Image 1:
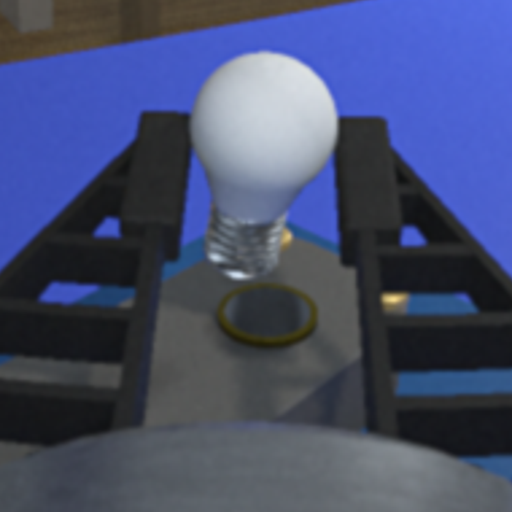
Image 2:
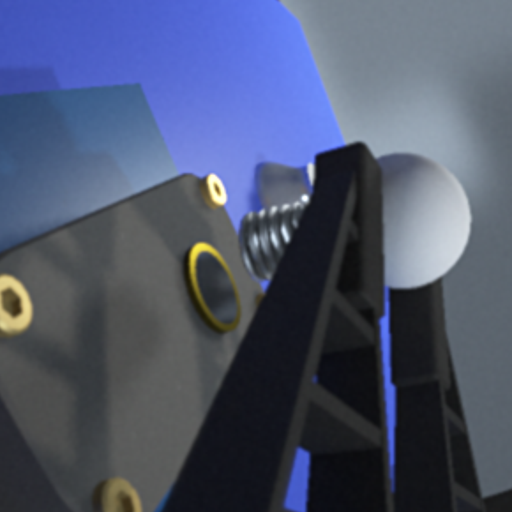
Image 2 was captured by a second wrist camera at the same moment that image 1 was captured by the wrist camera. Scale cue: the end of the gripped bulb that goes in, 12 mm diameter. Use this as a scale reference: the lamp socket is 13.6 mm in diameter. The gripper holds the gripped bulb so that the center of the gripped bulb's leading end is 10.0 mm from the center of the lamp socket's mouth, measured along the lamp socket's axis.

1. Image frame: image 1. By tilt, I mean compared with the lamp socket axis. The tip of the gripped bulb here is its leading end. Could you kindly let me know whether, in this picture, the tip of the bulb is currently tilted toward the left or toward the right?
The tip is tilted toward the left.

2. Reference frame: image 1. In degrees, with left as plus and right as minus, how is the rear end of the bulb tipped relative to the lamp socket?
-7.1°

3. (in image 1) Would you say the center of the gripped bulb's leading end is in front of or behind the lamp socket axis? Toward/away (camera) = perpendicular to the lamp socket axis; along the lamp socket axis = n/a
behind

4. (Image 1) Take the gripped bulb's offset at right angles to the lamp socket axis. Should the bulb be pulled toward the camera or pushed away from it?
pulled

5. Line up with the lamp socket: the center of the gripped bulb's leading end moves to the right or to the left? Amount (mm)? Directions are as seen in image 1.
right, 4.6 mm

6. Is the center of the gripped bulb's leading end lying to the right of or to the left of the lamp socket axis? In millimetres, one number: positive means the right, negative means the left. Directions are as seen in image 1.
-4.6

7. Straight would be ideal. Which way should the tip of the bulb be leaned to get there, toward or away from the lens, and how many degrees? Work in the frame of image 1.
Toward the lens, 8.5°

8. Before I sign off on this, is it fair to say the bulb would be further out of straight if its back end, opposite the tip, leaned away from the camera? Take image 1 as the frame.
No
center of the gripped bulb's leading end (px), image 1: (239, 255)
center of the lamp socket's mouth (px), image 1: (267, 311)
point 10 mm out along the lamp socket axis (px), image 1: (269, 260)
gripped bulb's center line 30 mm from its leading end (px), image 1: (268, 98)
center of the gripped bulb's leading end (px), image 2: (252, 247)
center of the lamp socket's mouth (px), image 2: (216, 287)
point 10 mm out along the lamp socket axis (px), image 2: (266, 267)
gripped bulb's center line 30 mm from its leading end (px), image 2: (432, 214)
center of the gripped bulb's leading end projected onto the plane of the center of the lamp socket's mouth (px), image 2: (201, 268)
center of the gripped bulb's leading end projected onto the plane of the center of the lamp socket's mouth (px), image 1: (239, 305)

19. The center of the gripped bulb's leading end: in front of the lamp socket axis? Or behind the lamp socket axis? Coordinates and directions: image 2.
in front

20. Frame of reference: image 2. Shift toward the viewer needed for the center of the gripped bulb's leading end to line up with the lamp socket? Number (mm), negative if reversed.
-2.7
